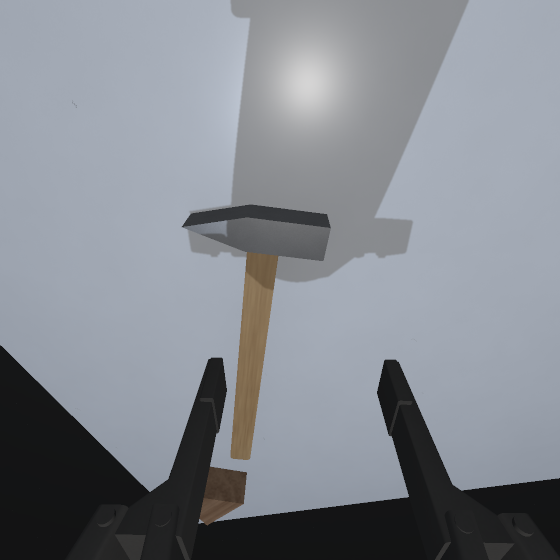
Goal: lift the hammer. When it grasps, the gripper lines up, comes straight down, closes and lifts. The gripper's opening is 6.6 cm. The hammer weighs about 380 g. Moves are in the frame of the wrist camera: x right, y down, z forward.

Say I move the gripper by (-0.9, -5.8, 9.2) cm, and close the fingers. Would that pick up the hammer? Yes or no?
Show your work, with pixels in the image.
Open fingertips: (234, 255) and (328, 256)
Their height above the table: 0.9 cm
Way in: clear.
The fingers overlap it by 1.5 cm from their tips.
Width at the pads: 5.3 cm
Once gripped, the pads press on it about 5° from head-on.
Weight: about 380 g
Center of mass: (266, 258), 1.1 cm horizontally from the middle of where it's gripped
The pads can hold that.
Answer: Yes

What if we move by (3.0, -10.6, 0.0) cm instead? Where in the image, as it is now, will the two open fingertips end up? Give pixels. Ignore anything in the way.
(294, 126) and (450, 126)

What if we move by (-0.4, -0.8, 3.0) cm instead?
(226, 341) and (354, 343)

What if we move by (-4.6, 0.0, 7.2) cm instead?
(172, 342) and (275, 343)

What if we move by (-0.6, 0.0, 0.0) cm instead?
(211, 374) and (365, 376)
